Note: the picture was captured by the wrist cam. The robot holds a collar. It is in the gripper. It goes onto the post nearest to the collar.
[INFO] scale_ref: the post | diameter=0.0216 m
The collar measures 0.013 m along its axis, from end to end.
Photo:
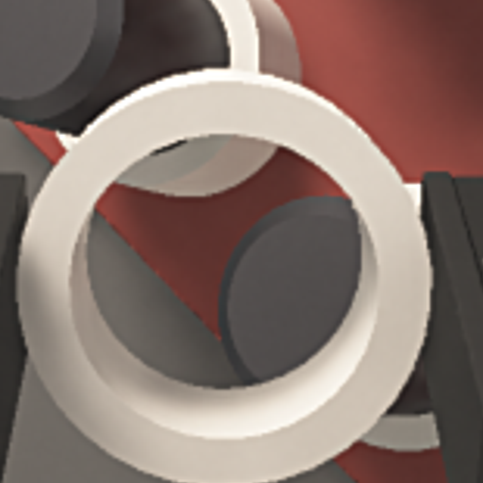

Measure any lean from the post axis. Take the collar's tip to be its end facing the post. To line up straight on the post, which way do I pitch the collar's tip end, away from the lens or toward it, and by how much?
Toward the lens, 26°
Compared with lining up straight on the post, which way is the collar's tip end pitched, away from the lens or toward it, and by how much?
Away from the lens, 26°
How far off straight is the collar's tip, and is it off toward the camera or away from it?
26°, away from the camera
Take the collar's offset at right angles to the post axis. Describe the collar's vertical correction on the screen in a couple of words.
Move it down
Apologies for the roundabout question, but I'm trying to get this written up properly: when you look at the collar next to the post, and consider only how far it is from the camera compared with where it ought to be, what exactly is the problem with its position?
It's too close to the camera
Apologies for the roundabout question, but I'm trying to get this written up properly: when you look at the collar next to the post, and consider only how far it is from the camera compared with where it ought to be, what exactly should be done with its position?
Move it farther from the camera
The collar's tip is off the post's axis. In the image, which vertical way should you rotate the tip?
Down
